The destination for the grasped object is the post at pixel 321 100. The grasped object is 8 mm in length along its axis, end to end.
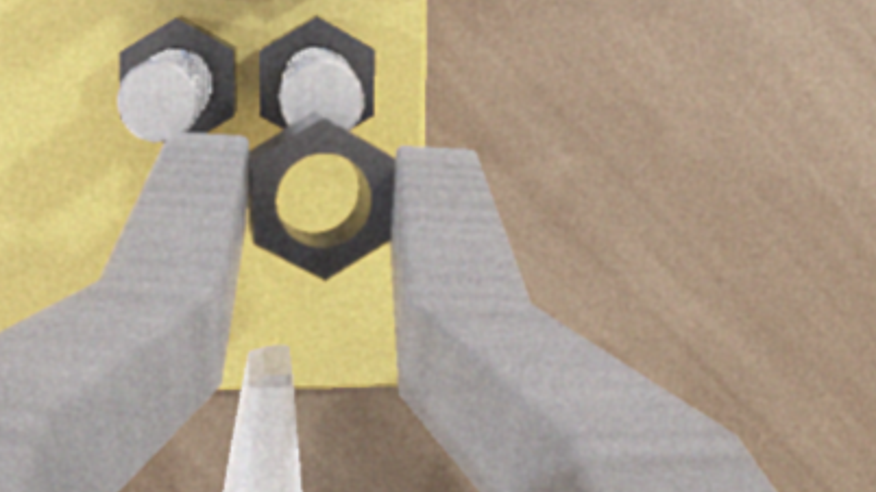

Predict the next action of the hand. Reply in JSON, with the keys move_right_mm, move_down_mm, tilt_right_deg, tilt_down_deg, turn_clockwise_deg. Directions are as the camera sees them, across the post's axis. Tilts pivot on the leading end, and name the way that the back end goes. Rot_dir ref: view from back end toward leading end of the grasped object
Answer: {"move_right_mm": 1.1, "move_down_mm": -10.4, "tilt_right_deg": -6, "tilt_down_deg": 2, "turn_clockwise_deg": 0}
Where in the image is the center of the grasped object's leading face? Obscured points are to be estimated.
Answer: (314, 188)
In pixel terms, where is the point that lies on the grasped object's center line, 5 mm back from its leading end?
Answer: (320, 195)
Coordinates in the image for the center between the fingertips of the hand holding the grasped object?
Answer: (319, 187)
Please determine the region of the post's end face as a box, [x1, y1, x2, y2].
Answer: [281, 60, 362, 140]
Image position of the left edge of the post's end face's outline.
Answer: (281, 101)
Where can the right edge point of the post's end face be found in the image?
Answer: (362, 99)
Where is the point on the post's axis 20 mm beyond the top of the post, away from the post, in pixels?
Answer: (328, 123)
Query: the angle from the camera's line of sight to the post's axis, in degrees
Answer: 7
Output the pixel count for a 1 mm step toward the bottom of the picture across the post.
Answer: 8.4
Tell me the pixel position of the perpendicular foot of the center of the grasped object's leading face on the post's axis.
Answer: (322, 101)
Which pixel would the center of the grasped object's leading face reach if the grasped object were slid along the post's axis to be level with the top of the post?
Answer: (314, 186)
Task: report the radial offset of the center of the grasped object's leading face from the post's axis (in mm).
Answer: 10
